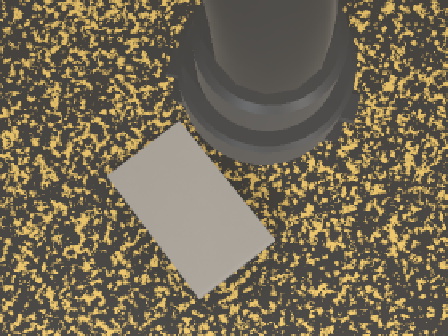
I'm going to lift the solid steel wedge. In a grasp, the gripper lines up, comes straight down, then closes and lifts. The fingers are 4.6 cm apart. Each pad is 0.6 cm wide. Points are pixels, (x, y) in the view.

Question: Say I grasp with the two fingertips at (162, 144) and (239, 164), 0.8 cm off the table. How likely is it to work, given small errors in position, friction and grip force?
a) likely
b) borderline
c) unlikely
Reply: c
